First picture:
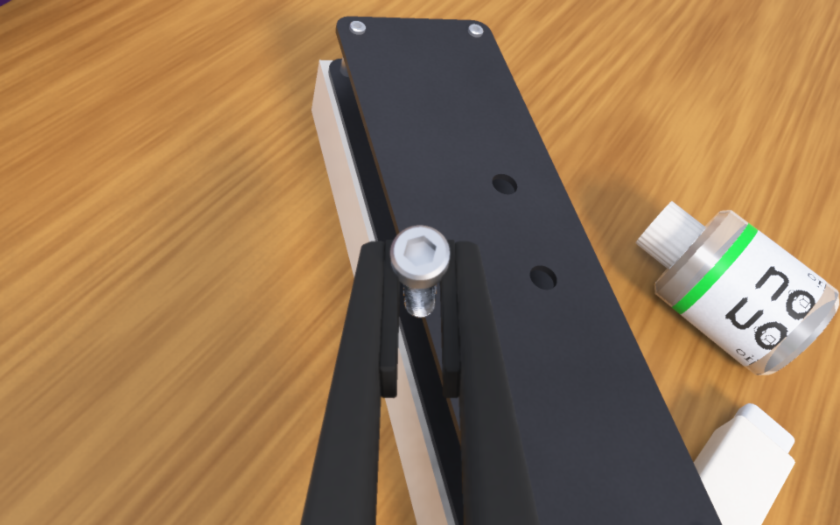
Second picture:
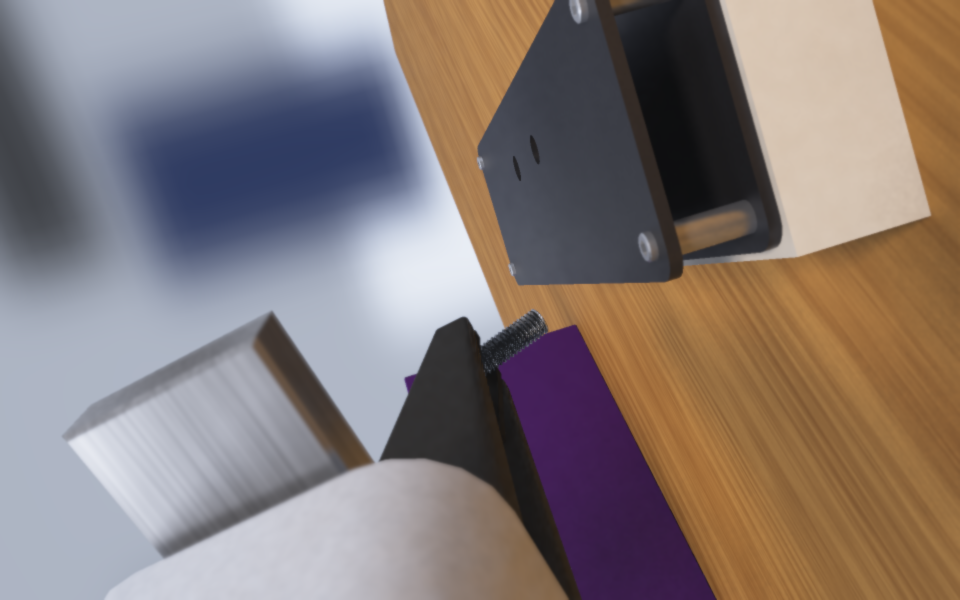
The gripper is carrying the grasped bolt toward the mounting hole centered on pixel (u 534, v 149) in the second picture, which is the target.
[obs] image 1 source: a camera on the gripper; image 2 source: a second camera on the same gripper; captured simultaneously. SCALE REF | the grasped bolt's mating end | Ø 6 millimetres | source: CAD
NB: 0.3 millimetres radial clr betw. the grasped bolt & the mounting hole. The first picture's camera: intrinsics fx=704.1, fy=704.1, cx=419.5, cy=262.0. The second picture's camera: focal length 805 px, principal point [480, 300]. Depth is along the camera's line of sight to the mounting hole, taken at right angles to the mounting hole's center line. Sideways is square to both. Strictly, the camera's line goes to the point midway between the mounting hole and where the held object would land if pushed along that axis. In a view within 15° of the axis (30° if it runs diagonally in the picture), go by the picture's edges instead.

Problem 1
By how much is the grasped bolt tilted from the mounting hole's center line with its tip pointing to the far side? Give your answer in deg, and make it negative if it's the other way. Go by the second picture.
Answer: 10

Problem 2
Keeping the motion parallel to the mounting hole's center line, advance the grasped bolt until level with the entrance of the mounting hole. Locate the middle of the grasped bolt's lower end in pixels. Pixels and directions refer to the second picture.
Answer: [589, 305]

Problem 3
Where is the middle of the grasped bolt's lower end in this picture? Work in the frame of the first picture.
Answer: [420, 303]

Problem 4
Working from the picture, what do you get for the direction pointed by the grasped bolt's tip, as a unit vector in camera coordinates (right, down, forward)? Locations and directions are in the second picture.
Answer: [0.80, -0.55, 0.23]

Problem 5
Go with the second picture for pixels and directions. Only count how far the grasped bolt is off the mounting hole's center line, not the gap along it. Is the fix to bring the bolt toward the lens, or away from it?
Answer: Away from the lens, 9.2 mm.

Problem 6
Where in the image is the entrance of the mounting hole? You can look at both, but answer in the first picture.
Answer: [543, 277]

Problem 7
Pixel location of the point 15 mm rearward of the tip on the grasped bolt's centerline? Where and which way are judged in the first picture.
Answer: [420, 275]

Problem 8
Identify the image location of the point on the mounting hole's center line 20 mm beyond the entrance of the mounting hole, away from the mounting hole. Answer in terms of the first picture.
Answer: [580, 224]

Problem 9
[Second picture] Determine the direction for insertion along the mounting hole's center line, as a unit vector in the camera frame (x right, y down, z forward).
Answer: [0.95, -0.29, 0.09]

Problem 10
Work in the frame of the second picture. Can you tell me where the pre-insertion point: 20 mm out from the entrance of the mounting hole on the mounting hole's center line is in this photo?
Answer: [446, 175]

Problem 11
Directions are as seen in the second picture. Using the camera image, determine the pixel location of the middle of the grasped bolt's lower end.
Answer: [540, 320]

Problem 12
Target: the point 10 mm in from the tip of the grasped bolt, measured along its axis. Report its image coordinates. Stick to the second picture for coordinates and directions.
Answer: [501, 347]

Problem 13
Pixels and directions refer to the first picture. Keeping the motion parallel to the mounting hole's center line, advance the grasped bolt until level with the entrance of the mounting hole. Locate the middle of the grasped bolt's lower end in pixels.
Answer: [407, 330]

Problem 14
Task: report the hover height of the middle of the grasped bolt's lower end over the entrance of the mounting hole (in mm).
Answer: 10.7 mm

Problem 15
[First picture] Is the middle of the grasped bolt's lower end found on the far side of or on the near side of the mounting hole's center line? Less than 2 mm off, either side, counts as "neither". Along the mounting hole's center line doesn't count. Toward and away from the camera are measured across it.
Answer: Near side
